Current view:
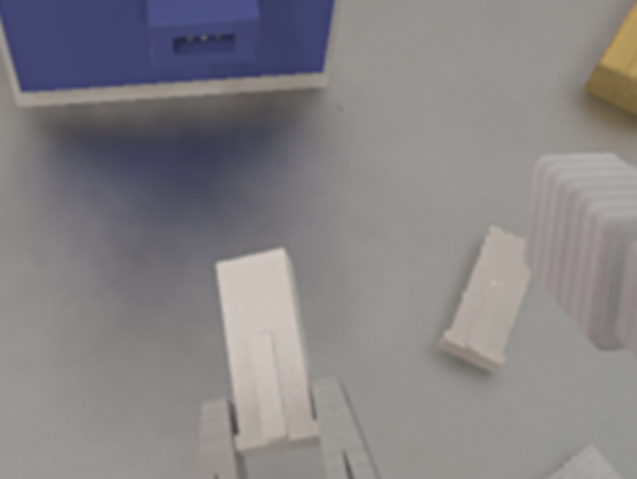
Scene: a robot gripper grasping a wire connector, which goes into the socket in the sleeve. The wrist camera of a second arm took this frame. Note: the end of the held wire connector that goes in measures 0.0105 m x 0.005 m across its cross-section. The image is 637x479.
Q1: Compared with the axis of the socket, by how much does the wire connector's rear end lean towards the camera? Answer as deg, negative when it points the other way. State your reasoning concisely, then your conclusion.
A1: If it were straight, the wire connector would be seen about 66° from end-on
It's seen about 66° from end-on
Its rear end leans 66 - 66 = 0°
Final answer: 0
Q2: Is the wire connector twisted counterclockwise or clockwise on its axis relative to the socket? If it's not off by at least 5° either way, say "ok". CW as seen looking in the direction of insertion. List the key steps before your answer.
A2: Across its tip, its midline runs from [220, 268] to [287, 253]
Matched to the socket, that would run from [219, 264] to [287, 257]
So it's rolled about 17° counterclockwise
Final answer: counterclockwise
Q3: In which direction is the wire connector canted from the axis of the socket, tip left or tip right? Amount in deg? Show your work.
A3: Tip at [253, 260]
20 mm back along its center line: [273, 389]
If it were straight, that would be at [267, 389]
The difference has a component of 6.5 px right
At about 7.05 px/mm, that's 6.5 / 7.05 = 0.9 mm
Its rear end leans asin(0.9 / 20) = 3° that way, so its tip points left
Final answer: left, 3°
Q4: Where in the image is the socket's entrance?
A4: [204, 44]
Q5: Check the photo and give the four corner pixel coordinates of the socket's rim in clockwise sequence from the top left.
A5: [172, 37], [235, 33], [235, 51], [173, 55]
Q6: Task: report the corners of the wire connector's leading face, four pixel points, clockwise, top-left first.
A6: [216, 262], [283, 246], [290, 259], [225, 274]
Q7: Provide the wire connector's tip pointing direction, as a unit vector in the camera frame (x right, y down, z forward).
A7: [-0.08, -0.84, 0.53]
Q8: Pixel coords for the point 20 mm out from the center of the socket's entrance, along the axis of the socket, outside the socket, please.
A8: [213, 144]
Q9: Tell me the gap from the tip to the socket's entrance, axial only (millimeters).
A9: 40.8 mm
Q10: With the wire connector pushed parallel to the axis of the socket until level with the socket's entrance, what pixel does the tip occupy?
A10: [230, 43]
